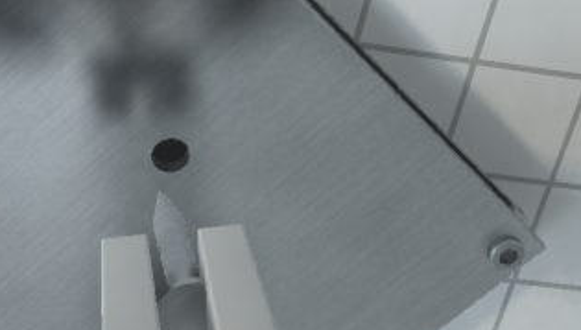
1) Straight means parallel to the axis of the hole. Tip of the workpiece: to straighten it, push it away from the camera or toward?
Away
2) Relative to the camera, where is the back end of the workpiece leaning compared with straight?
Away from the camera
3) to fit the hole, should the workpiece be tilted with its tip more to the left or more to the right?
right
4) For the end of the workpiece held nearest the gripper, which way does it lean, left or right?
right
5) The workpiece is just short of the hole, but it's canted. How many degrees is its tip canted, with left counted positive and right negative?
+2.8°
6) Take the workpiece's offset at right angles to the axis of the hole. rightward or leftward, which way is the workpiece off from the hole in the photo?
leftward
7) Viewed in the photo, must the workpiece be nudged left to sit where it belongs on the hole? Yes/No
No
